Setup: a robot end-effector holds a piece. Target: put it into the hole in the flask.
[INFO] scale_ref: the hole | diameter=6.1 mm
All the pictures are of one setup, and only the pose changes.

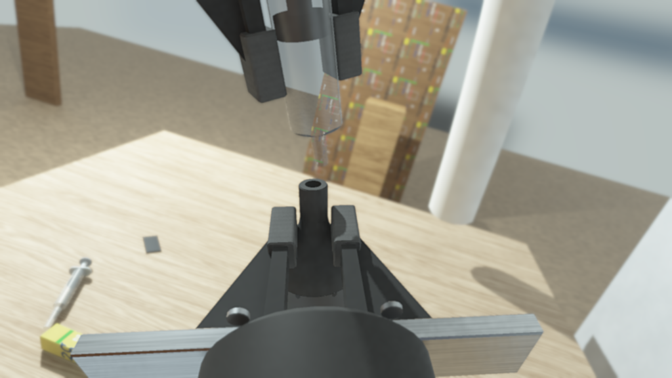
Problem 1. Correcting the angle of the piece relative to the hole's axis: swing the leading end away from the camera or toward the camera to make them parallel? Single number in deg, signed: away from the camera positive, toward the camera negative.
-9
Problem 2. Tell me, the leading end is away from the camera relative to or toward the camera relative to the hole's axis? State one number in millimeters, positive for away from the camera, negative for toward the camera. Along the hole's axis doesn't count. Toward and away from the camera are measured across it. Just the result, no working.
+2.5
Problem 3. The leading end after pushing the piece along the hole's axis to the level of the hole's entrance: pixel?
(321, 181)
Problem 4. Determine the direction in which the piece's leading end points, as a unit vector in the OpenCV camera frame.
[0.10, 0.81, 0.58]

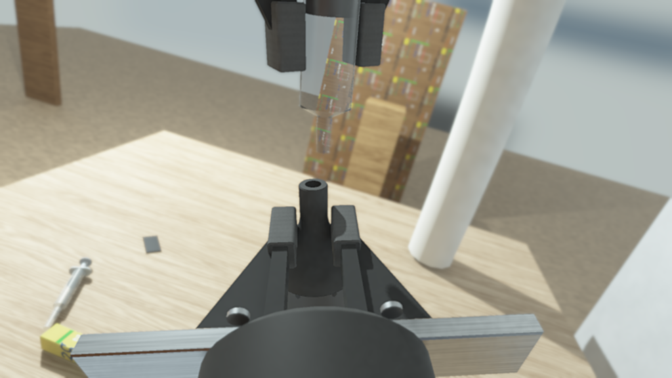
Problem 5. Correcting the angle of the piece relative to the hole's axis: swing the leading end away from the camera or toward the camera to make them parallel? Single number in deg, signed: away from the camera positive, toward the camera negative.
+5
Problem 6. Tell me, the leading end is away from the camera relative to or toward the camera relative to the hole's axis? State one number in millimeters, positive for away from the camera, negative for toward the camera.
+1.9
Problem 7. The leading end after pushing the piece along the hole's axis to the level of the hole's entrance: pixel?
(322, 181)
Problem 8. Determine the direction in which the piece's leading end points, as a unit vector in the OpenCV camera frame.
[-0.07, 0.93, 0.35]

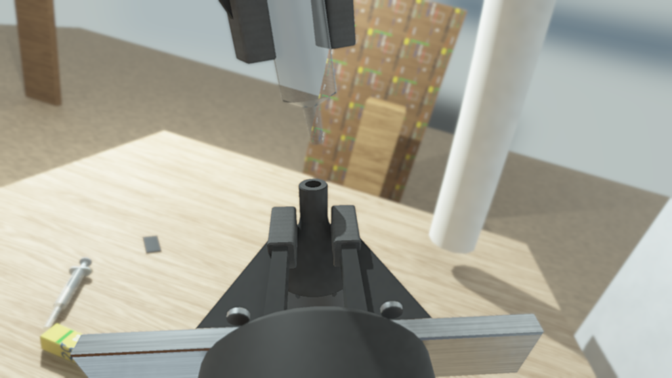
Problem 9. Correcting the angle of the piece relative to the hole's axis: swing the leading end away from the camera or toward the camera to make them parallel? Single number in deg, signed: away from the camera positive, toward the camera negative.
+3
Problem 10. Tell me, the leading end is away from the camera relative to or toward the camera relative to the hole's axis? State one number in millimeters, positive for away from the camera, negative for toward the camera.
-3.8
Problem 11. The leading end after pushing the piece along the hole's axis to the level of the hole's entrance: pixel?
(318, 188)
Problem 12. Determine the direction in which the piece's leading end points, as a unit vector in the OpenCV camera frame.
[0.14, 0.90, 0.40]

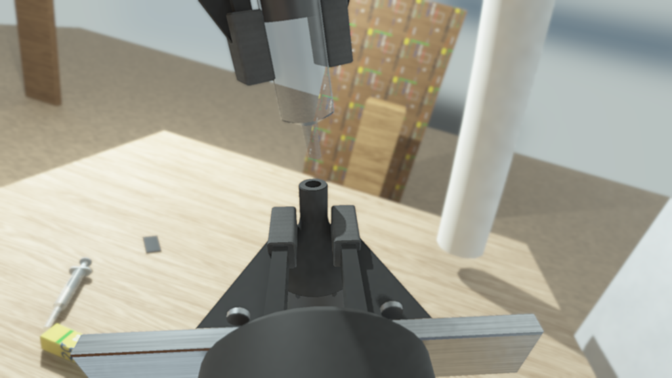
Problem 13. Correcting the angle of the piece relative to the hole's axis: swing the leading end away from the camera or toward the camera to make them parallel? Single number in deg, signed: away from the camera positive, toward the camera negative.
-2
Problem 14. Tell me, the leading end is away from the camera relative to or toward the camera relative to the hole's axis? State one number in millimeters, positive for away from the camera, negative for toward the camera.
-1.6
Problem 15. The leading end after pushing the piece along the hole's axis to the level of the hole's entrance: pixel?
(315, 185)
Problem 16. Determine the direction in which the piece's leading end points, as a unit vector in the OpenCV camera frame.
[0.13, 0.87, 0.47]

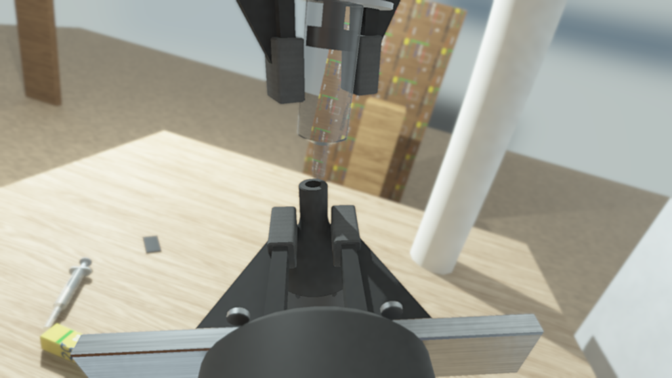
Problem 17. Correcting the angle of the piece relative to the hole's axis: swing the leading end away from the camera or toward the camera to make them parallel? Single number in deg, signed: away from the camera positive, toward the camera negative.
+3
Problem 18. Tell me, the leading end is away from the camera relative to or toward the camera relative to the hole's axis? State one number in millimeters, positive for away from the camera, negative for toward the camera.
+2.6
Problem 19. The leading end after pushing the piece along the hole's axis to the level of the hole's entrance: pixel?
(318, 180)
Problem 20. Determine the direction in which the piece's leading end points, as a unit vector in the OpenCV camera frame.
[-0.11, 0.91, 0.39]

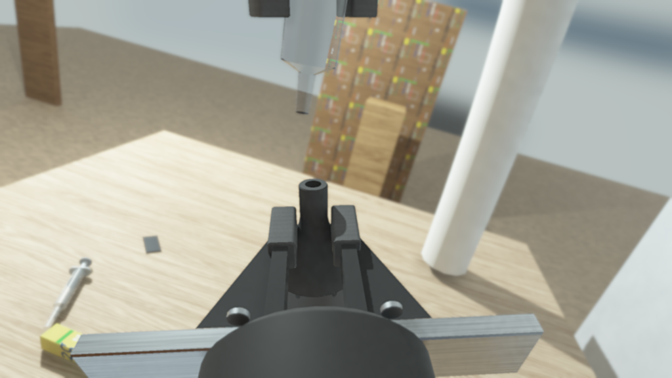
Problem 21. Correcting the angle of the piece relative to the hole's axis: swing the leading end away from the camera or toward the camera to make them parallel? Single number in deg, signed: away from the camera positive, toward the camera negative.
+3
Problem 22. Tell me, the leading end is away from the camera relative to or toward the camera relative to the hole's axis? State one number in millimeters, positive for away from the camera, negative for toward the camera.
-1.3
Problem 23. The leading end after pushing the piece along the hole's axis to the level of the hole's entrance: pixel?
(304, 185)
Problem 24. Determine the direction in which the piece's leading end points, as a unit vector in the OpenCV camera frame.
[-0.16, 0.91, 0.37]

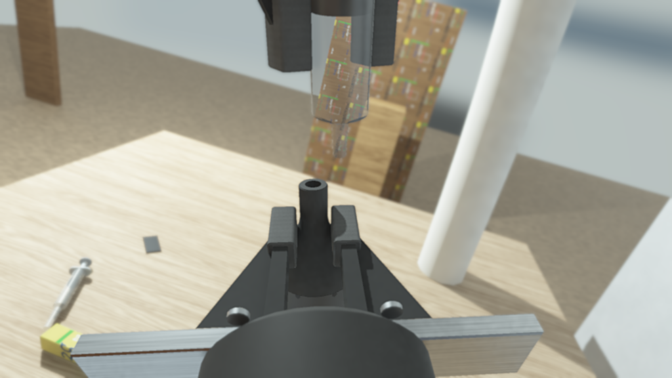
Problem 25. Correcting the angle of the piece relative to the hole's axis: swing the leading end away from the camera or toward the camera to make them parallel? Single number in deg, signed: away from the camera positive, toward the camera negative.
-9
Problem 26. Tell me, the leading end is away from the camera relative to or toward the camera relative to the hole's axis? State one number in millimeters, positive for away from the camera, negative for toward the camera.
-4.6
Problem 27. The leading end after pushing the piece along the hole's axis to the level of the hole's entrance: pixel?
(339, 189)
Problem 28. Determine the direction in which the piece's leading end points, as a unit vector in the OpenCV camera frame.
[0.00, 0.82, 0.57]
